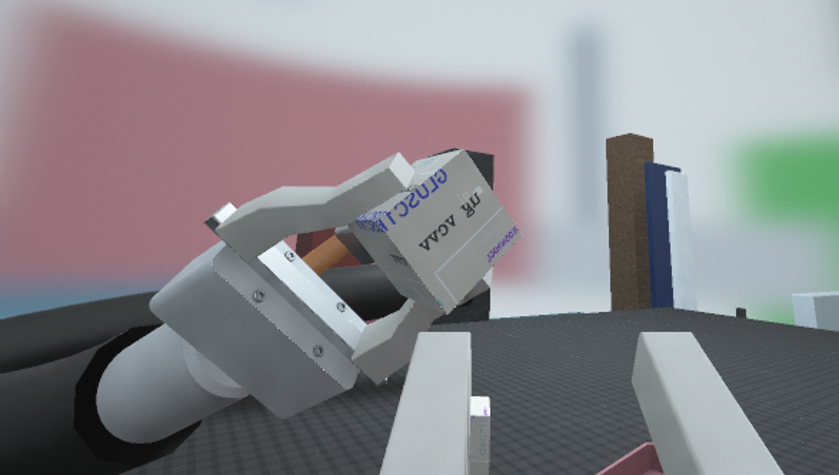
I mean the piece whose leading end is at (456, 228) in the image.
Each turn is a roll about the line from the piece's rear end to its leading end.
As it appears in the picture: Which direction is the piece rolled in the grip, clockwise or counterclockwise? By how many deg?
Clockwise, 5 degrees

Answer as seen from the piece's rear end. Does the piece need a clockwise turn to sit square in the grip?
Yes

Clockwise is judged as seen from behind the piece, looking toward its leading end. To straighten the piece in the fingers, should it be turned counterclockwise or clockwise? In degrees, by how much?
Clockwise, 5 degrees
